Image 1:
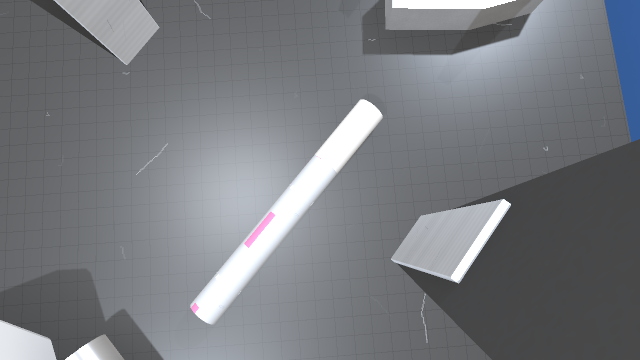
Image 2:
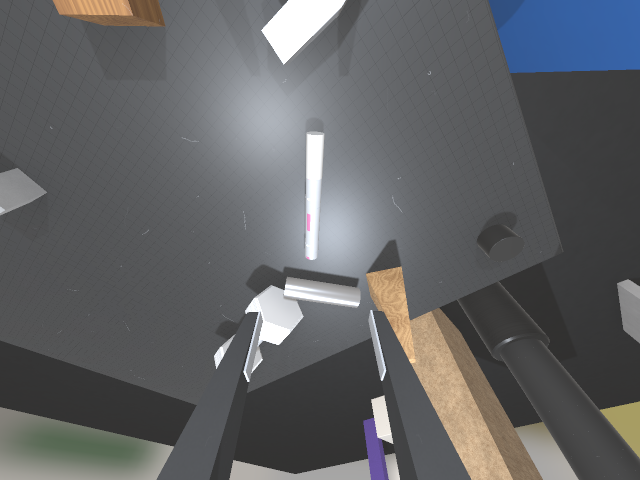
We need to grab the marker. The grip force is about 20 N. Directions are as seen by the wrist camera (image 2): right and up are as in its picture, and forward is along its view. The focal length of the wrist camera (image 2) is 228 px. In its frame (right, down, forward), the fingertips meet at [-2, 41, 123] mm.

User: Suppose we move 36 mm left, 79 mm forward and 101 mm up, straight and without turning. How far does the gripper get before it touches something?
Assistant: All the way

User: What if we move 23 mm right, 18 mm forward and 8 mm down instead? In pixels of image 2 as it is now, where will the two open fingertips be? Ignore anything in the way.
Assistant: [305, 319] and [399, 318]

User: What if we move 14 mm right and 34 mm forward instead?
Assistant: [295, 299] and [379, 298]

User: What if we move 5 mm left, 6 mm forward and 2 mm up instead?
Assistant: [255, 309] and [357, 308]

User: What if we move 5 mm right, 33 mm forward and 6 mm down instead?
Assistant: [281, 308] and [366, 307]
